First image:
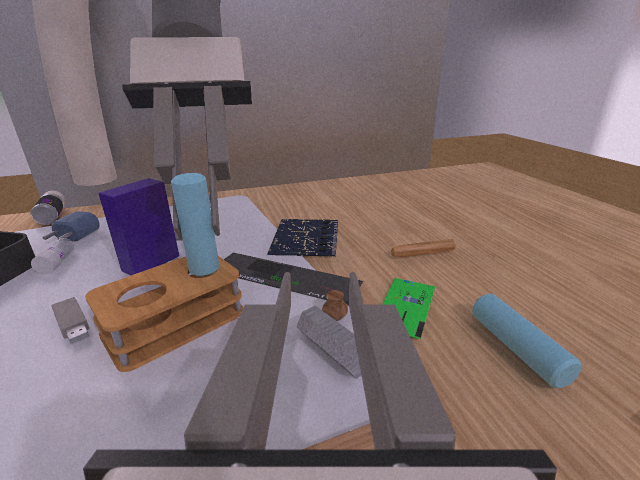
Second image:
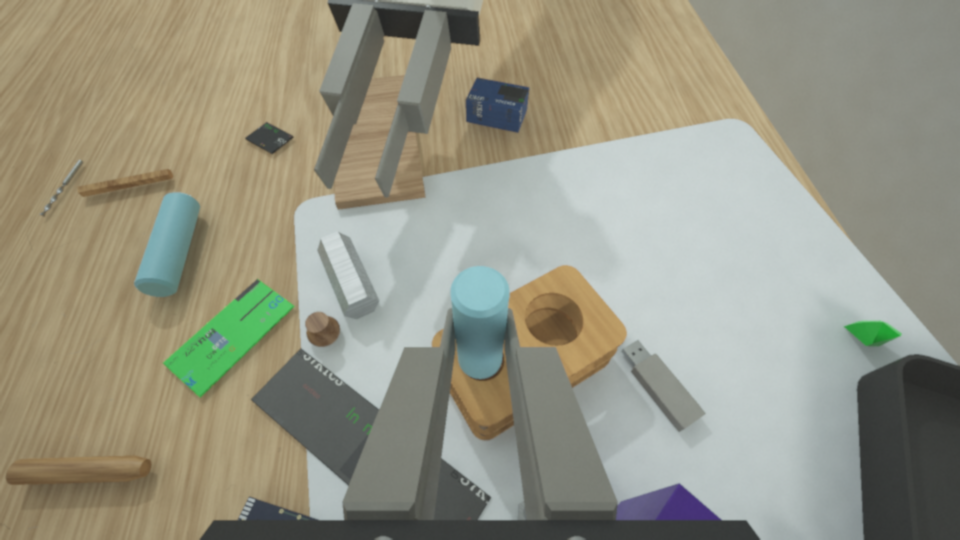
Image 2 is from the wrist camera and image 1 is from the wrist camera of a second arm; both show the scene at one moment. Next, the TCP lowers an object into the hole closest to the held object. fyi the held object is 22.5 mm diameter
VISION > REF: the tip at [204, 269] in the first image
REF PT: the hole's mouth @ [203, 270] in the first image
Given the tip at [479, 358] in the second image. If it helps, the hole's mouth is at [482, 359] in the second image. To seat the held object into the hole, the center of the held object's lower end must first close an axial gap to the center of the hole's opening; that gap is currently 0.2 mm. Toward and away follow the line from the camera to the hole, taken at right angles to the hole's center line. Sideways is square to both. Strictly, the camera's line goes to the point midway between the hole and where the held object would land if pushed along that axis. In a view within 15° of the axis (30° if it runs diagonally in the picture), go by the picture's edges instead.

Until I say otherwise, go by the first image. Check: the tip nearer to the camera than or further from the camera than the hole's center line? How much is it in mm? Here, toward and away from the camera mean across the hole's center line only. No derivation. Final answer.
Nearer, 0.5 mm
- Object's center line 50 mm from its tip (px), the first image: [193, 209]
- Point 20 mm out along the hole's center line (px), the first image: [198, 246]
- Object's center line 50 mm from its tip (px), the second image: [479, 316]
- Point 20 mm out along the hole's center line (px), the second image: [482, 344]
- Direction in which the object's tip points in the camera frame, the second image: [0.00, 0.53, 0.85]
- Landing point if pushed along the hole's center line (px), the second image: [479, 358]
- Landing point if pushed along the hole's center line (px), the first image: [204, 270]
